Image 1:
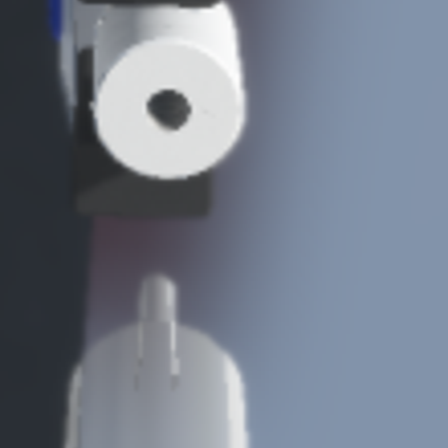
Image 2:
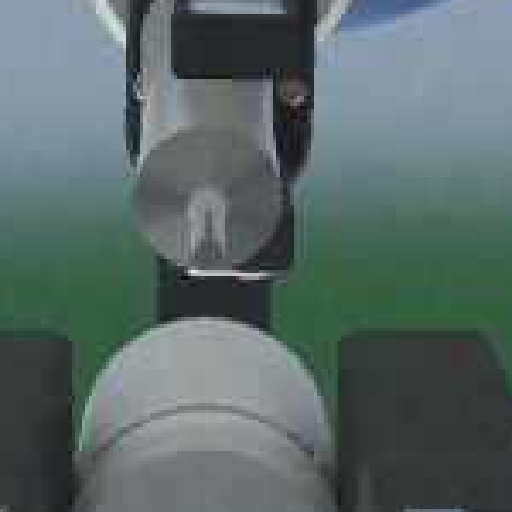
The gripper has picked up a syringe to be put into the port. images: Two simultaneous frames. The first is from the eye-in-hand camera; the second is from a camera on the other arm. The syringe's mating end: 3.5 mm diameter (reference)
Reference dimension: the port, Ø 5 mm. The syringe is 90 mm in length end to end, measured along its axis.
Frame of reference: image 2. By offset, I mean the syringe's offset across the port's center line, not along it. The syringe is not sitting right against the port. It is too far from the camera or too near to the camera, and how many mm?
Too near to the camera, by 1.8 mm.
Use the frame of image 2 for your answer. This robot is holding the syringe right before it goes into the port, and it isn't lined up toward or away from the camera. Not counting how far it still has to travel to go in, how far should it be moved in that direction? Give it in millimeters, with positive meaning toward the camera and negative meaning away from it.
-1.8 mm
